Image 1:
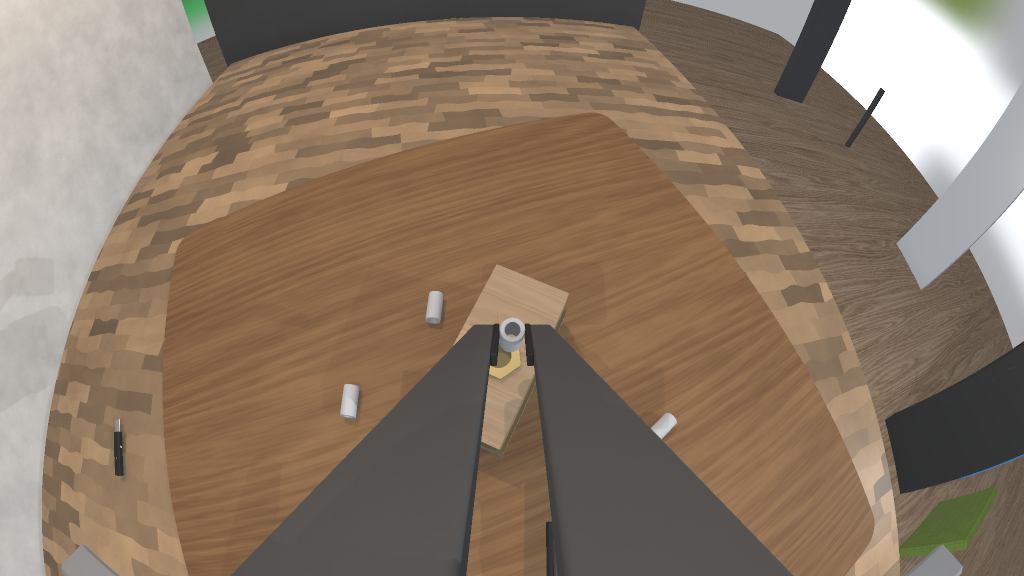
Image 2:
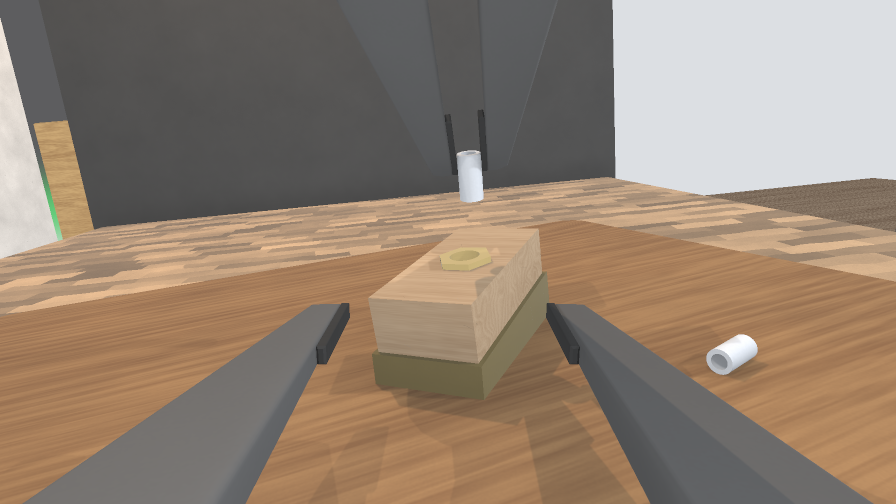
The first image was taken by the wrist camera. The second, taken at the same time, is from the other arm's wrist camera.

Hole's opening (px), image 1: (498, 355)
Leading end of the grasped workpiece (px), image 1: (510, 341)
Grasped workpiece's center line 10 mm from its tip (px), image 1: (511, 334)
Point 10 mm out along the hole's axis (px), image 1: (497, 348)
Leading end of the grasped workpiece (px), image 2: (471, 198)
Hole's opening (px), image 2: (464, 255)
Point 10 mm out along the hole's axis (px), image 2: (461, 230)
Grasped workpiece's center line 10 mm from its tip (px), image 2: (469, 171)
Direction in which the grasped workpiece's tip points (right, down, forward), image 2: [0.09, 0.92, 0.38]
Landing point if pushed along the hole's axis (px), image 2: (478, 254)
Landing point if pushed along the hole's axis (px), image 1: (510, 356)
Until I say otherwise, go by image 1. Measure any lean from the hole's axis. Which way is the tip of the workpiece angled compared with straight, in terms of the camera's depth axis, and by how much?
Away from the camera, 4.5°
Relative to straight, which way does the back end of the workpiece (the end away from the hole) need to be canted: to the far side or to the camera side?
Far side
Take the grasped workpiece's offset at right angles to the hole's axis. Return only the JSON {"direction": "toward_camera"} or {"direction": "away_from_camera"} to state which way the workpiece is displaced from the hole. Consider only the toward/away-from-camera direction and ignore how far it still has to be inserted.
{"direction": "toward_camera"}
